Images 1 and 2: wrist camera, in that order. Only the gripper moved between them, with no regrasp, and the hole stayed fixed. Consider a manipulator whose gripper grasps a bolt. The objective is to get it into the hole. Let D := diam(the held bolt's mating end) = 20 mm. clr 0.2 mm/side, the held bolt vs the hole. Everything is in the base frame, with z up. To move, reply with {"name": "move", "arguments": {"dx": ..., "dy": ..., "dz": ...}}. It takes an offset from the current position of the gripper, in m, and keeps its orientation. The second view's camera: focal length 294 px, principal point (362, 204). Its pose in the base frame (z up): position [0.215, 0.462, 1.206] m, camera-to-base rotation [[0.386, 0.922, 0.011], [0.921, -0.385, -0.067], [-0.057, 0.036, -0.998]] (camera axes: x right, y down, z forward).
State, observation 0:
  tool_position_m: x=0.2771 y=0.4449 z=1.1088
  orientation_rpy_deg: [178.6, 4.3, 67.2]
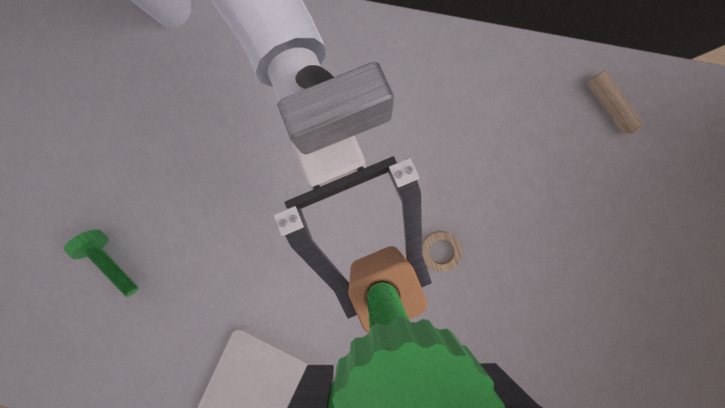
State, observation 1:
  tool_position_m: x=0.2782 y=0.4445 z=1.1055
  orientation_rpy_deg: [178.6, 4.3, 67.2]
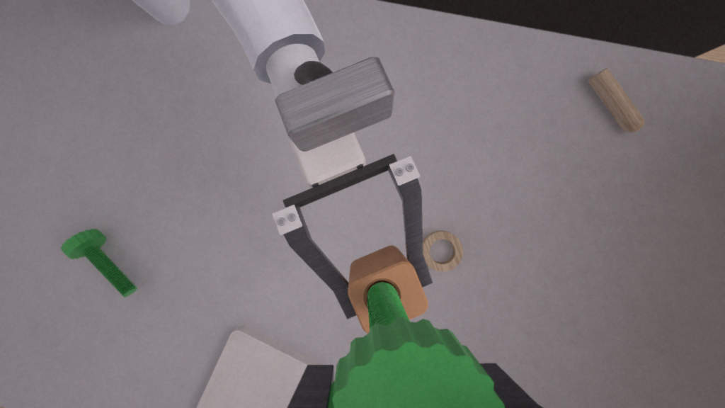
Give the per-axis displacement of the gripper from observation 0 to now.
x=0.0011 y=-0.0004 z=-0.0033

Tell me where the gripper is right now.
x=0.2782 y=0.4445 z=1.1055

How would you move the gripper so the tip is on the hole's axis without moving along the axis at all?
{"name": "move", "arguments": {"dx": -0.0001, "dy": 0.0000, "dz": 0.0000}}
